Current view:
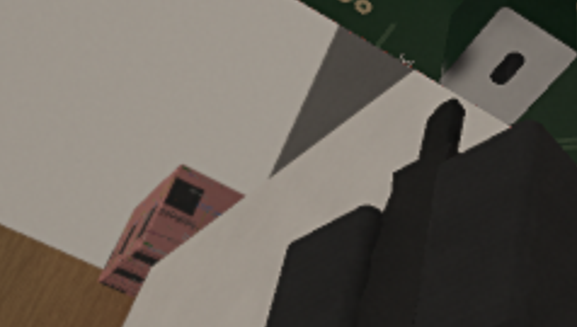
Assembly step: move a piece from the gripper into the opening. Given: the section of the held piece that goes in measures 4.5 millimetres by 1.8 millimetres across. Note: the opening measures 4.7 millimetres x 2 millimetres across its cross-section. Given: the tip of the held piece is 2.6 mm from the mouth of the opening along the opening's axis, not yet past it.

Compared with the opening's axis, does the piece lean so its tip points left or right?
Right
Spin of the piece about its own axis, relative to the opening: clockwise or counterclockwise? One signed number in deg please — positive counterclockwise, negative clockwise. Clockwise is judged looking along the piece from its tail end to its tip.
-19
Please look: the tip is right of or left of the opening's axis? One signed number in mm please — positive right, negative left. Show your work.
Tip at x=448, y=104, opening at x=507, y=68
Gap along the axis ≈ 2.6 mm
Pushed straight in, it lands at x=451, y=89
Its miss has a component of 53.5 px left
Scale that way ≈ 9.82 px/mm
Offset = 53.5 / 9.82 = 5.4 mm
Final answer: -5.4
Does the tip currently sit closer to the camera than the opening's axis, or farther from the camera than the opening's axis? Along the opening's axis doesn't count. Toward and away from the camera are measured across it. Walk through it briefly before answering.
Tip at x=448, y=104, opening at x=507, y=68
Gap along the axis ≈ 2.6 mm
Pushed straight in, it lands at x=451, y=89
Its miss has a component of 27.8 px farther from the camera
Scale that way ≈ 7.85 px/mm
Offset = 27.8 / 7.85 = 3.5 mm
Final answer: Farther
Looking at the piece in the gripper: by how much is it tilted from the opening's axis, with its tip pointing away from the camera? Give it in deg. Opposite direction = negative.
1
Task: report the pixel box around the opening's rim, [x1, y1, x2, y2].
[490, 52, 524, 84]
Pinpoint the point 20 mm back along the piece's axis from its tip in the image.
x=419, y=239
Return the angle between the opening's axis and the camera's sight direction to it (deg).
36
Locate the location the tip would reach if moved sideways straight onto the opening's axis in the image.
x=506, y=83
